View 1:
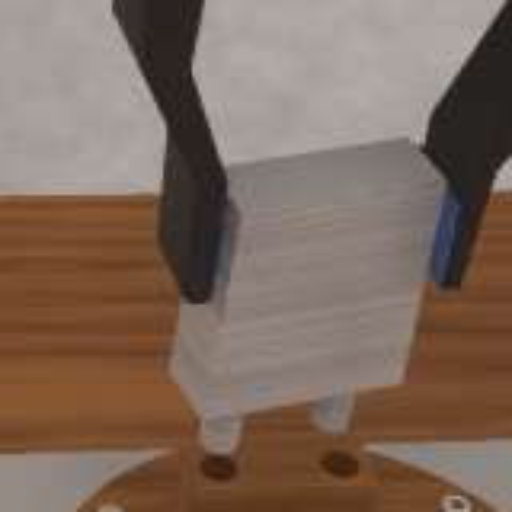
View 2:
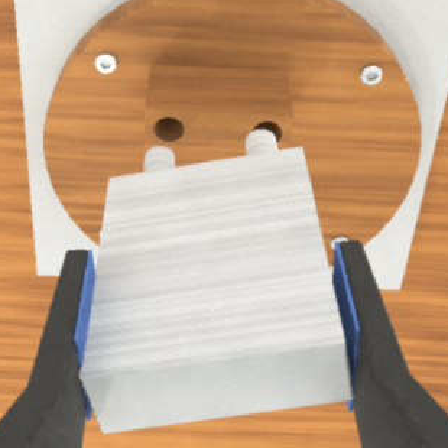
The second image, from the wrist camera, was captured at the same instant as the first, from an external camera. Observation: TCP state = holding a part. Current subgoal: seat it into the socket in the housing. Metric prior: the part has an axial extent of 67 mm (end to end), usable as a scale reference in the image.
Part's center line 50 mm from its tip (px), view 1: (313, 244)
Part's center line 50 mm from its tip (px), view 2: (215, 308)
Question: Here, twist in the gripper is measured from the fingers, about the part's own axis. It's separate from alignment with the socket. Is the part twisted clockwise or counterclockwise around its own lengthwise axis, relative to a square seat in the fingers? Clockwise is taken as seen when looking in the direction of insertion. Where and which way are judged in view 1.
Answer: Counterclockwise
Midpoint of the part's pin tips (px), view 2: (209, 148)
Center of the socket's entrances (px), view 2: (217, 131)
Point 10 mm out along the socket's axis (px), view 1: (286, 430)
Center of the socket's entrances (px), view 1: (279, 465)
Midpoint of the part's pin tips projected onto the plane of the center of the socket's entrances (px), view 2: (209, 128)
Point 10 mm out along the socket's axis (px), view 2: (218, 155)
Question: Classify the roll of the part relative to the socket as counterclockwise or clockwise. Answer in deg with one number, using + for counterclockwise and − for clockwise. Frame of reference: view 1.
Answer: 14
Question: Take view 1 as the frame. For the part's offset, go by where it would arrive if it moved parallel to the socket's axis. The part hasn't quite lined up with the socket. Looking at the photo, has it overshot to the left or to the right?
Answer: It has overshot to the left.
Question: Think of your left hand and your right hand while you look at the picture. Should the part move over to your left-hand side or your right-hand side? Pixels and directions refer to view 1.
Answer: It should move over to the right-hand side.
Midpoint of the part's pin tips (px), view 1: (273, 433)
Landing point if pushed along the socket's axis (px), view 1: (268, 463)
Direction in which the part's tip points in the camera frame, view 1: [-0.07, 0.85, 0.52]
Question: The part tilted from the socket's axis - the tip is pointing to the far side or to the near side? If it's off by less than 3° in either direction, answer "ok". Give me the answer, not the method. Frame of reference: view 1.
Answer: ok
